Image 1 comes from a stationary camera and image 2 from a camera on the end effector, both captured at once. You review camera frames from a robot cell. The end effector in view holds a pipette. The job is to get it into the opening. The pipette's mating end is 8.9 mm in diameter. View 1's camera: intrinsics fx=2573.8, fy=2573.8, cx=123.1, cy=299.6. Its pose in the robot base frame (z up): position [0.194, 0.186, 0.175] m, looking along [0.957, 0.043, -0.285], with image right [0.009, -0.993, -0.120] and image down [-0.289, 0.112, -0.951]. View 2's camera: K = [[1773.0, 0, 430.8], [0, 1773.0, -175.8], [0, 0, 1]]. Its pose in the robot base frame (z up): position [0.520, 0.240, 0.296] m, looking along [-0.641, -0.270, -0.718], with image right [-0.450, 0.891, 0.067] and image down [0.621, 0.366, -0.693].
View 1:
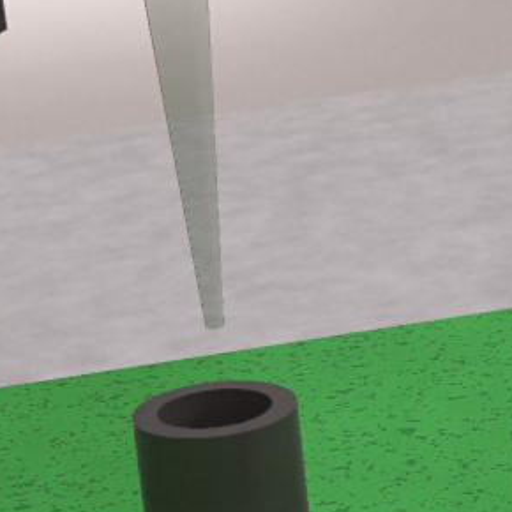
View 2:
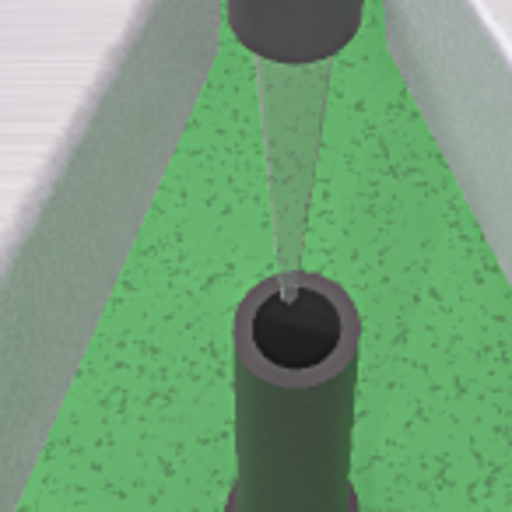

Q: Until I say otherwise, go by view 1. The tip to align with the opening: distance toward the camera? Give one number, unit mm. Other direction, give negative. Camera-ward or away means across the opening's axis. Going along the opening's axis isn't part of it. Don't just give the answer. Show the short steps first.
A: View 1: tip at (214, 326), opening at (214, 408)
View 2: tip at (288, 296), opening at (296, 327)
Let g be the gap along the axis, d the offset away from view 1's camera, and s the offset to the right in view 1
s ≈ 0.9 mm
In view 1 it looks 7.7 mm out along the axis: 0.94 g + 0.33 d = 7.7
In view 2 it looks 3.7 mm out along the axis: 0.47 g - 0.78 d + 0.41 s = 3.7
Solving: g = 8.0 mm, d = 0.5 mm
Answer: 0.5
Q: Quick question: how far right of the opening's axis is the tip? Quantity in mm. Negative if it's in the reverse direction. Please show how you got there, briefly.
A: Tip at (214, 326), opening at (214, 408)
Gap along the axis ≈ 7.9 mm
Pushed straight in, it lands at (223, 405)
Its miss has a component of 9.7 px right
Scale that way ≈ 10.54 px/mm
Offset = 9.7 / 10.54 = 0.9 mm
Answer: 0.9
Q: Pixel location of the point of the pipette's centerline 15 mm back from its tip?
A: (196, 172)
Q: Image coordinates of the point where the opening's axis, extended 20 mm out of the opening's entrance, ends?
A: (190, 205)
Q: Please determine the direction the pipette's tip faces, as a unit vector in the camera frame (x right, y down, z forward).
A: [0.12, 0.95, 0.29]
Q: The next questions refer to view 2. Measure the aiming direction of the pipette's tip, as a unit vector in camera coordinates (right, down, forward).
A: [-0.07, 0.69, 0.72]
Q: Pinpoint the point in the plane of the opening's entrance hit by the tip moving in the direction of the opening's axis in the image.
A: (288, 328)
